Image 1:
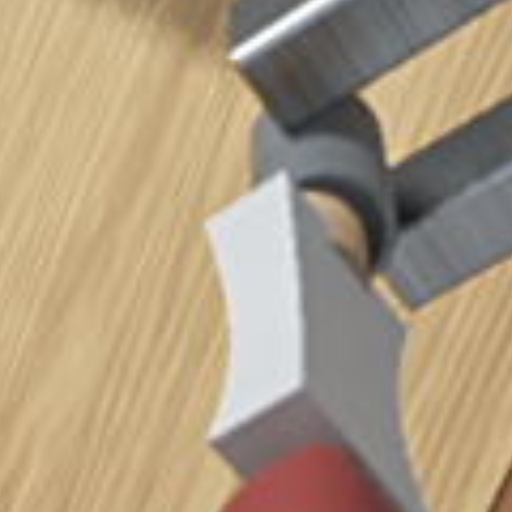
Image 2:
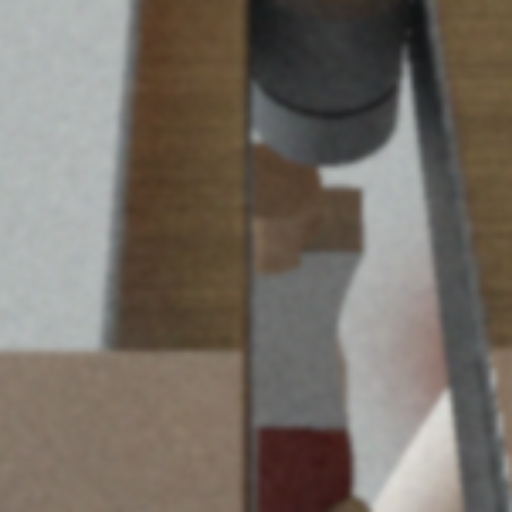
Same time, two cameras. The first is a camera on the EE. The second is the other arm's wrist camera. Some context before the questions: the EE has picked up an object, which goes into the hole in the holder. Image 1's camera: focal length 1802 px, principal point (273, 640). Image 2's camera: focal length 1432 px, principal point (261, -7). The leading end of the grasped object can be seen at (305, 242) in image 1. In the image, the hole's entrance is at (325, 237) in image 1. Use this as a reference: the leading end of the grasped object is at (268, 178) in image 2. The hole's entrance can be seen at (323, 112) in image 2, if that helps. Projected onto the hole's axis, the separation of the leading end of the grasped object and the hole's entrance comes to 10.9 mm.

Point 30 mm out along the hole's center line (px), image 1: (339, 380)
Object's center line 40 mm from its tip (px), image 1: (323, 456)
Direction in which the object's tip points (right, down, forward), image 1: [-0.03, -0.68, 0.74]
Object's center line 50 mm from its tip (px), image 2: (264, 406)
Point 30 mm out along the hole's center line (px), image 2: (315, 271)
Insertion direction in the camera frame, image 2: [0.01, -0.74, -0.67]
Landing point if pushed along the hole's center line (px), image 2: (270, 116)
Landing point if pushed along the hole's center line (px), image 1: (301, 194)
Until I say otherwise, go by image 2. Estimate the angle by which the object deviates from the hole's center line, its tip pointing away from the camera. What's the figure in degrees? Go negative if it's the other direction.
0
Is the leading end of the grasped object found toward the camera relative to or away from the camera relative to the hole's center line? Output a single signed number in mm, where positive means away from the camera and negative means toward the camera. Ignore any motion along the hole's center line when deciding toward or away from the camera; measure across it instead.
-1.0
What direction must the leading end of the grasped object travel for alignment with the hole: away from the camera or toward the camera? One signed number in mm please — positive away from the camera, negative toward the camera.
+1.0
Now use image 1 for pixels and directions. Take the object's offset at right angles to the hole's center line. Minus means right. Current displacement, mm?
2.3 mm
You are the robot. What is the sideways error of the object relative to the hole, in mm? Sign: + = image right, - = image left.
-2.3 mm
